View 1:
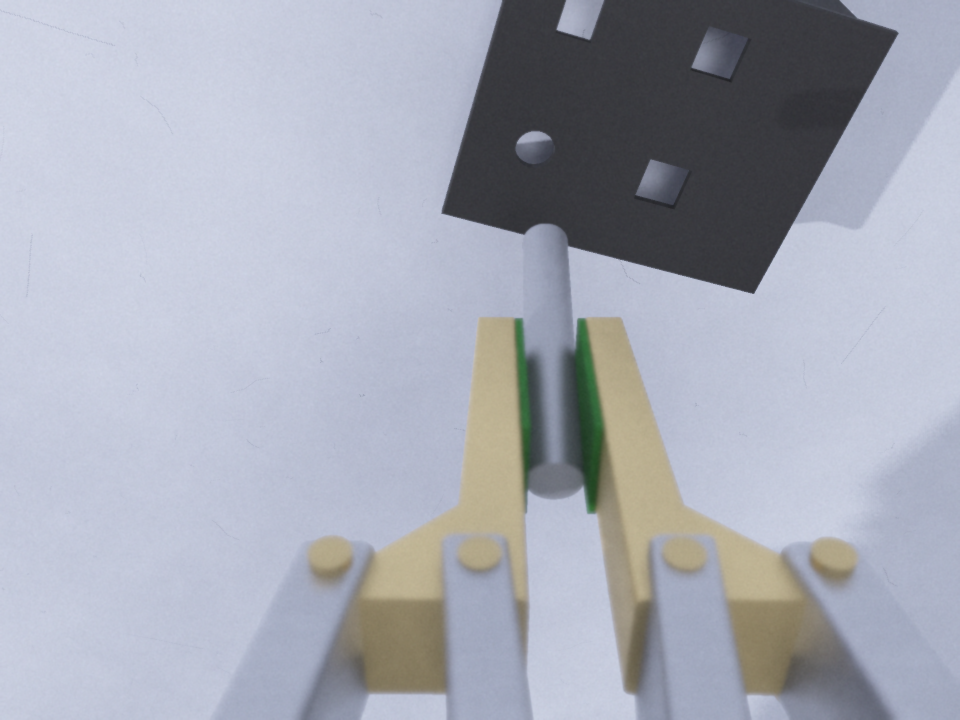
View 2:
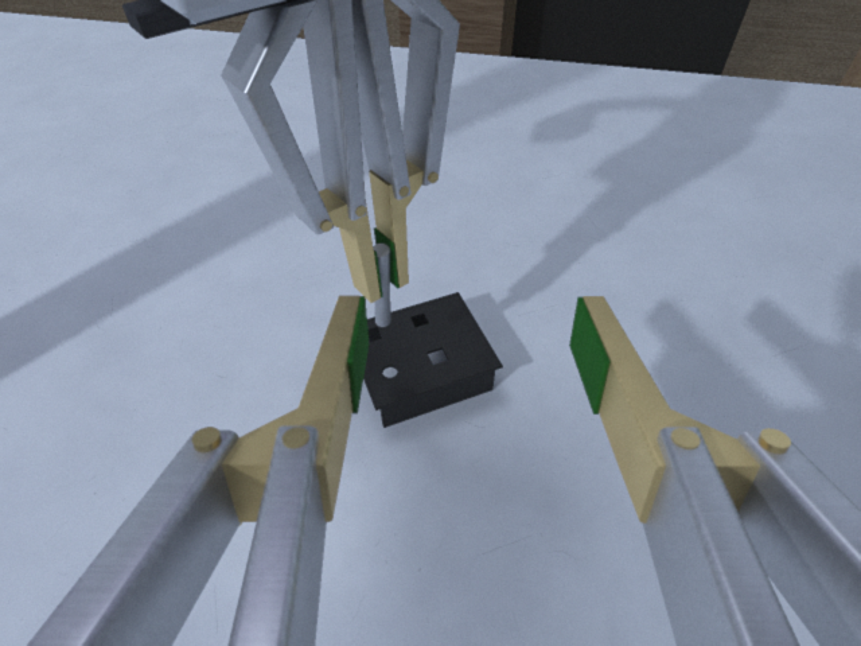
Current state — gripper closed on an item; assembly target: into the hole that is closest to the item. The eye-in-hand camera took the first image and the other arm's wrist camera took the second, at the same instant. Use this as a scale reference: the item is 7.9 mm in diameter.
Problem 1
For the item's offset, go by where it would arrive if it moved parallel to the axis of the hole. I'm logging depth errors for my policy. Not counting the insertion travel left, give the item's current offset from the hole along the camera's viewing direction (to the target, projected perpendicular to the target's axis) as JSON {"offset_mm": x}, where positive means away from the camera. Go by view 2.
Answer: {"offset_mm": 2}

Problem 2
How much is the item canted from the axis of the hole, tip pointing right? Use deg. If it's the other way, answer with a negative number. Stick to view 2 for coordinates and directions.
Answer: -2.7

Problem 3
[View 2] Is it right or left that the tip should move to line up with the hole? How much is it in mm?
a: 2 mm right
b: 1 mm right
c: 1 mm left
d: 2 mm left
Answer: b

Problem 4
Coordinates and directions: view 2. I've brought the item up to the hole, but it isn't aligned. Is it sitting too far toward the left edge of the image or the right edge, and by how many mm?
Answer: The left edge, 1 mm

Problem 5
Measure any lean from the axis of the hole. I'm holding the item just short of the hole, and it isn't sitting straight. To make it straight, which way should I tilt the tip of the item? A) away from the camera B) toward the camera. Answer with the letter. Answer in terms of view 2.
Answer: B

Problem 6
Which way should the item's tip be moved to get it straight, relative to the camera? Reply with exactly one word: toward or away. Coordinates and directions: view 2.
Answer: toward
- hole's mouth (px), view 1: (534, 149)
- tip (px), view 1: (545, 242)
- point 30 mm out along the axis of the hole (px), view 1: (540, 217)
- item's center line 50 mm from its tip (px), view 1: (553, 461)
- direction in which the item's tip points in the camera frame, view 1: [0.03, -0.70, 0.72]
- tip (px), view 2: (383, 320)
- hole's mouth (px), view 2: (389, 371)
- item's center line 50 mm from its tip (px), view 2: (380, 255)
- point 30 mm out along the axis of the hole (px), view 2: (386, 338)
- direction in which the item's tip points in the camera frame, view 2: [-0.05, 0.57, 0.82]
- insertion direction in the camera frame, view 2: [0.01, 0.65, 0.76]
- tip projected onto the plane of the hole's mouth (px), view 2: (388, 369)
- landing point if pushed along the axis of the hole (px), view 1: (536, 142)
